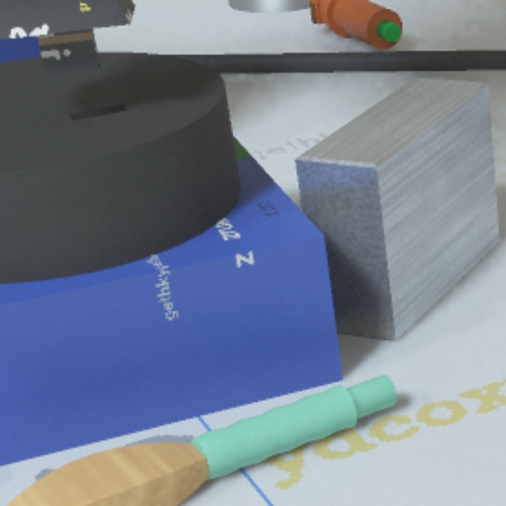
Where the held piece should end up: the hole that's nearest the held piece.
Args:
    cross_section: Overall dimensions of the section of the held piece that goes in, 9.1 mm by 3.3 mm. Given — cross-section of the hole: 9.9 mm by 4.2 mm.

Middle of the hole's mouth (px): [98, 112]
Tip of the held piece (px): [74, 73]
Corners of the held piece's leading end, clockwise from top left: [49, 73], [99, 68], [98, 72], [47, 78]
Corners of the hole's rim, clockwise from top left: [68, 114], [123, 104], [128, 110], [72, 120]
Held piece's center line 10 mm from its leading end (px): [61, 15]
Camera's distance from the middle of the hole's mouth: 29.8 cm
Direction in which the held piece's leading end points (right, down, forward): [0.08, 0.89, 0.45]
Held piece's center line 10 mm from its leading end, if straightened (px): [62, 15]
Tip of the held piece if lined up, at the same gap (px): [89, 65]
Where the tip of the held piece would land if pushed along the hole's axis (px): [83, 120]
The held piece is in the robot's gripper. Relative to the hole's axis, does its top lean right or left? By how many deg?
0°
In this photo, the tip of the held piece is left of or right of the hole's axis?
Left
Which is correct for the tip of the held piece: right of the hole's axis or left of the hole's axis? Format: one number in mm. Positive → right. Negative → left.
-3
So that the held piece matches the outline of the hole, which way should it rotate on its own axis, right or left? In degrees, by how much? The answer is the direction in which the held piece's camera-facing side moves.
Right, 14°
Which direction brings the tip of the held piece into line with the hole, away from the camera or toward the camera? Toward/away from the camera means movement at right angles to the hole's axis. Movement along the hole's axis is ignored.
Away
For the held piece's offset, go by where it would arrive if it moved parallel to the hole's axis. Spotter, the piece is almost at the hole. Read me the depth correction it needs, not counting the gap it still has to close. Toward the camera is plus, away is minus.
-4 mm
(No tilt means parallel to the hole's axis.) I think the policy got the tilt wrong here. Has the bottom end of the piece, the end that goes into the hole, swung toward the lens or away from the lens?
toward
